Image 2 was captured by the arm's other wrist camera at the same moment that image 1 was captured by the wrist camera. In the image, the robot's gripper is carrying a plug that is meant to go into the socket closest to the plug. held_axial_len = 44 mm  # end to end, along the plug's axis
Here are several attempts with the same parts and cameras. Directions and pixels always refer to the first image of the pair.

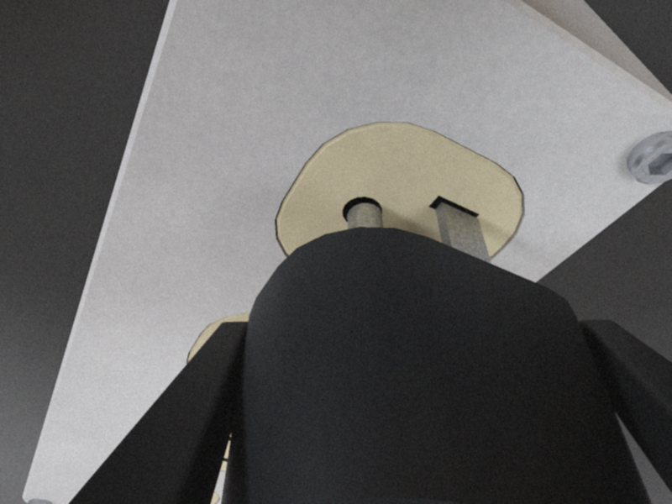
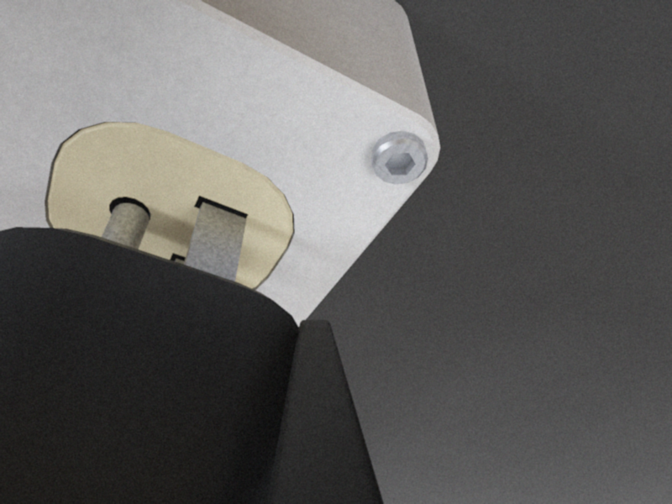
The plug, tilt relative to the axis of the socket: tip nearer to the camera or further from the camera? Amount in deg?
0 deg
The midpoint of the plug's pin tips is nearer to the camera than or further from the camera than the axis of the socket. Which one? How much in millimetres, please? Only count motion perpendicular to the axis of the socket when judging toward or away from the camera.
further, 0.2 mm
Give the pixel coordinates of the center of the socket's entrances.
(397, 226)
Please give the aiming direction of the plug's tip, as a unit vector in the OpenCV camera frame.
[0.00, -0.72, 0.69]
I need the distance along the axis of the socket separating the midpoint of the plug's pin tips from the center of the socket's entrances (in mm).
0.2 mm

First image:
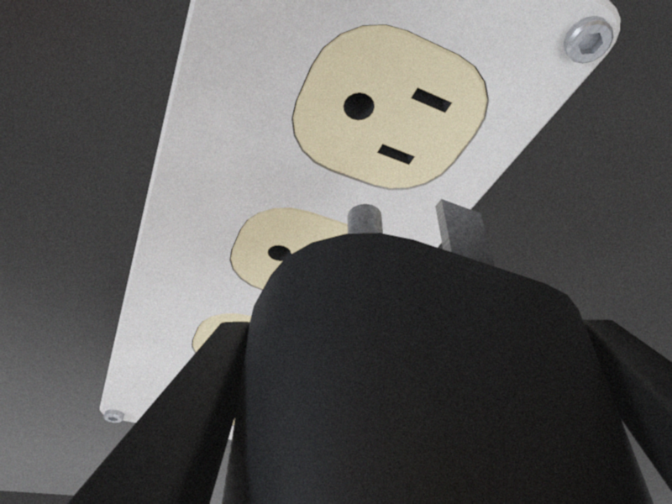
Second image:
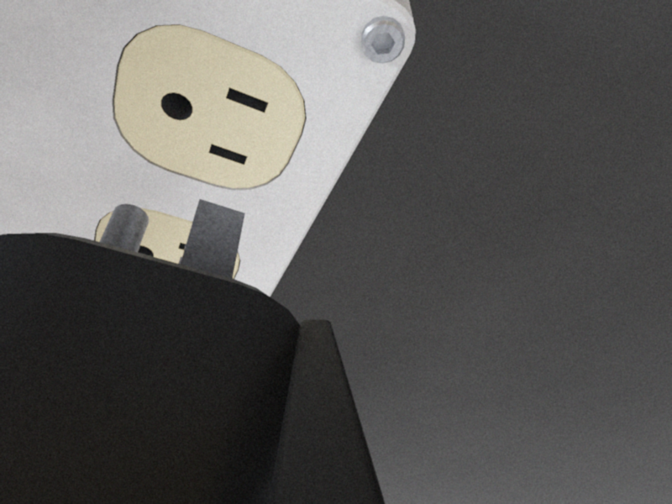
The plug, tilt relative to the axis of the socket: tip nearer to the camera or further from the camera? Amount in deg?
0 deg
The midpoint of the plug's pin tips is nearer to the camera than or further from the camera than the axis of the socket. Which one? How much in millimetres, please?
nearer, 0.3 mm
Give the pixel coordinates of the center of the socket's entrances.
(388, 118)
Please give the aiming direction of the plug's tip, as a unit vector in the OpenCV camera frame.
[0.01, -0.74, 0.68]
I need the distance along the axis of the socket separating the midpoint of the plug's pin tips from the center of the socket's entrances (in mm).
28.0 mm

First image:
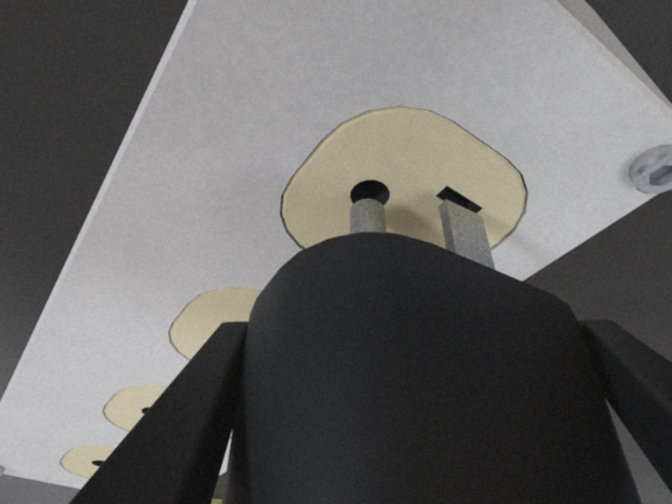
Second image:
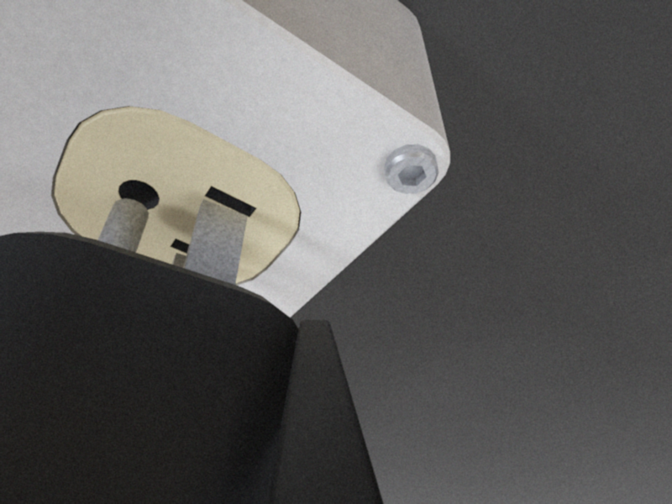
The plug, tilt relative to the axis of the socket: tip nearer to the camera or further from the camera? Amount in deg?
nearer, 2 deg
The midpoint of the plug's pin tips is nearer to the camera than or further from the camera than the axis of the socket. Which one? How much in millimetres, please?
nearer, 0.1 mm
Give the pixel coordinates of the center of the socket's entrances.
(402, 213)
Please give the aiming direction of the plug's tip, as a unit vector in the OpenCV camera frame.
[0.01, -0.76, 0.65]
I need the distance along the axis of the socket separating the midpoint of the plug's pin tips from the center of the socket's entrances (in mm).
2.2 mm
